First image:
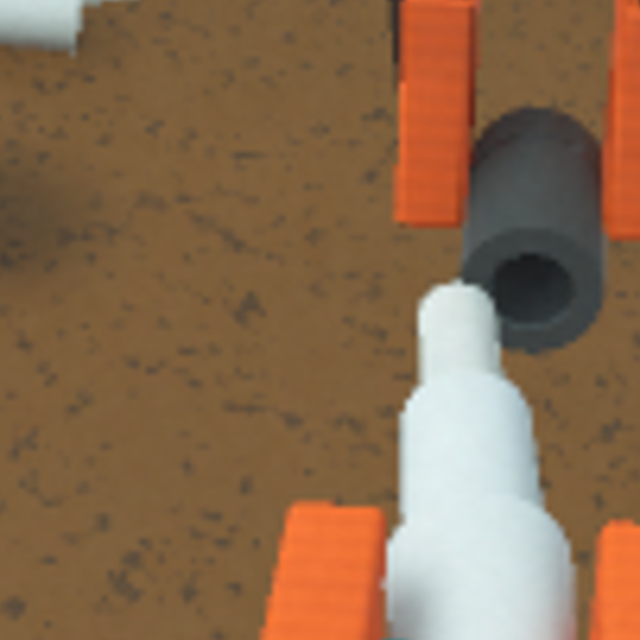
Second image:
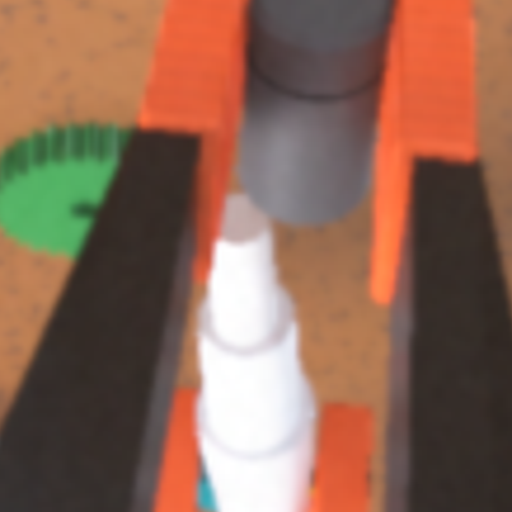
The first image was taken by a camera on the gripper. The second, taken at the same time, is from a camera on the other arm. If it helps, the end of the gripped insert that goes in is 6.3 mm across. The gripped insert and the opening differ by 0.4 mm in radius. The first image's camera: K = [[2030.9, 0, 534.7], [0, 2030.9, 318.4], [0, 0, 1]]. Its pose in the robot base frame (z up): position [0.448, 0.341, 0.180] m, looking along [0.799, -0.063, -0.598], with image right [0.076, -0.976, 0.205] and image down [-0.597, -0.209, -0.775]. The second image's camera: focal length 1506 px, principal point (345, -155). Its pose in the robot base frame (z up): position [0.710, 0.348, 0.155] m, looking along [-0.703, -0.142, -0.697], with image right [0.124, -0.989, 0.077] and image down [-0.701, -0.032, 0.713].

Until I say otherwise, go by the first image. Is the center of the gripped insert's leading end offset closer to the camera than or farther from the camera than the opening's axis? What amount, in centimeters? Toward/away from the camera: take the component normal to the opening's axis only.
Closer, 0.13 cm

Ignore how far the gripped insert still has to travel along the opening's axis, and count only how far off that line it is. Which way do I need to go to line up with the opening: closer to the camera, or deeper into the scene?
Deeper into the scene.
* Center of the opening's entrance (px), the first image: (530, 291)
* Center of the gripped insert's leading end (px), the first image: (457, 314)
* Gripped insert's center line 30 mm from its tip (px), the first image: (475, 539)
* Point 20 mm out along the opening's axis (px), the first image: (524, 424)
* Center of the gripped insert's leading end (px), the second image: (237, 220)
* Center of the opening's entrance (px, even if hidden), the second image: (304, 170)
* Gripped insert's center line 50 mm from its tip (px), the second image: (262, 486)
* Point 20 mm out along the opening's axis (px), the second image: (292, 293)
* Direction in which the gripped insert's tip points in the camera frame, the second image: [-0.02, -0.78, -0.63]
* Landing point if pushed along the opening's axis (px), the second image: (239, 175)
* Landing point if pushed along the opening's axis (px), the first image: (461, 272)

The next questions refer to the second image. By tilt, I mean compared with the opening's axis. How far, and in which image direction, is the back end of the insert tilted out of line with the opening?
5.6° to the right
